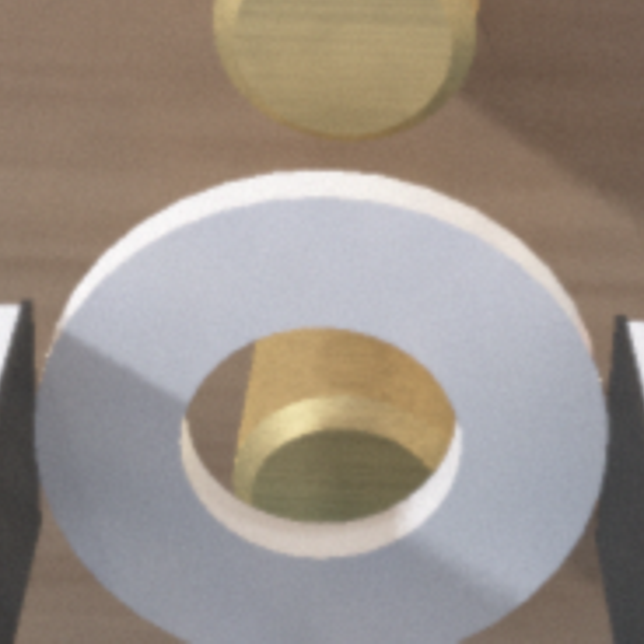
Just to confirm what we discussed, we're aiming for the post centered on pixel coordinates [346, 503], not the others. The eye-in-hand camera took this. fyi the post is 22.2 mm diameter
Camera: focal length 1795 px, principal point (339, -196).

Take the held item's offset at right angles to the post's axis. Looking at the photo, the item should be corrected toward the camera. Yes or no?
No
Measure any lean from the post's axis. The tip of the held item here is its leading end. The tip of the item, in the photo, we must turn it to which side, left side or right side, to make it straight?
right
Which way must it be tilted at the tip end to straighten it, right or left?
right
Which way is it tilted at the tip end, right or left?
left
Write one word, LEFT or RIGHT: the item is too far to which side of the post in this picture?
LEFT
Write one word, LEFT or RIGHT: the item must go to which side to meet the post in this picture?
RIGHT
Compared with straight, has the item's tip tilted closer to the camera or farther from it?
Farther from the camera.
